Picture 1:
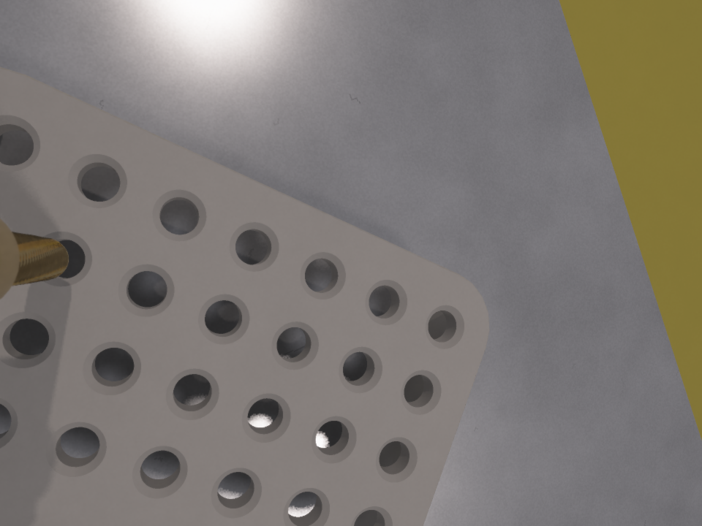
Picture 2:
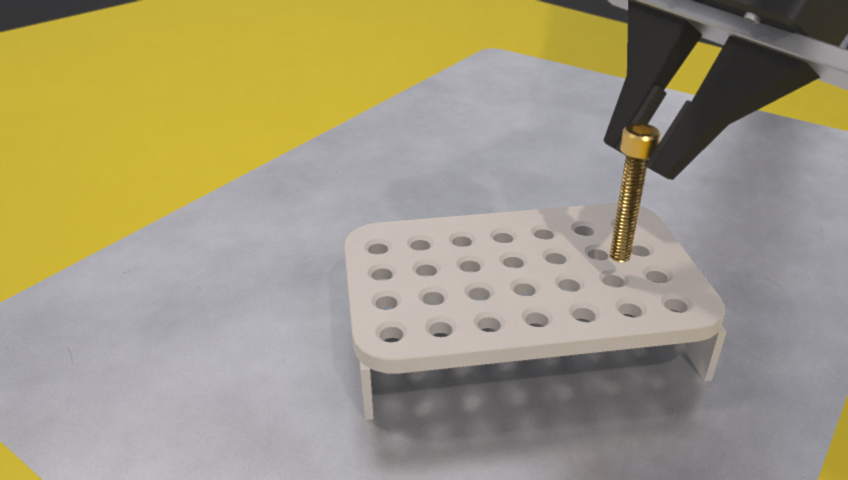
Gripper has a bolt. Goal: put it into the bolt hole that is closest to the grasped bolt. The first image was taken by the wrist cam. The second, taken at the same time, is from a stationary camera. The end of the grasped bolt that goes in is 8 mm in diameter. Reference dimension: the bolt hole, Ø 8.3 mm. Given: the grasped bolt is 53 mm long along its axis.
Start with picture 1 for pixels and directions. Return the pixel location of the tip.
(46, 259)
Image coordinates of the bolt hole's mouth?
(61, 259)
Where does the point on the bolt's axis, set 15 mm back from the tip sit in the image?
(25, 259)
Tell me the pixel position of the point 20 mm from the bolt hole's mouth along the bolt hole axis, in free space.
(39, 259)
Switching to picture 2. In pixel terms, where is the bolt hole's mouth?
(613, 278)
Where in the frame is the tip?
(619, 257)
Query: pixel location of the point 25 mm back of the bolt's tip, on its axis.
(629, 200)
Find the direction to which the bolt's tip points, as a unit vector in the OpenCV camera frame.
[0.01, 0.82, 0.57]
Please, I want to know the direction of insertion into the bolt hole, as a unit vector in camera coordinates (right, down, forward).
[0.01, 0.82, 0.57]
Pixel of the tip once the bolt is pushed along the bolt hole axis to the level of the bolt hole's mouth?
(615, 277)
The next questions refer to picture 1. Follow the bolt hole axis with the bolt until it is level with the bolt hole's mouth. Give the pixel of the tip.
(56, 259)
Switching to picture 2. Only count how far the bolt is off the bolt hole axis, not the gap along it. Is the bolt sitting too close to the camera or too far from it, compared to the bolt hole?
Too far
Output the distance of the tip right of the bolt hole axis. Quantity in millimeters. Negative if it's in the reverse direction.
0.6
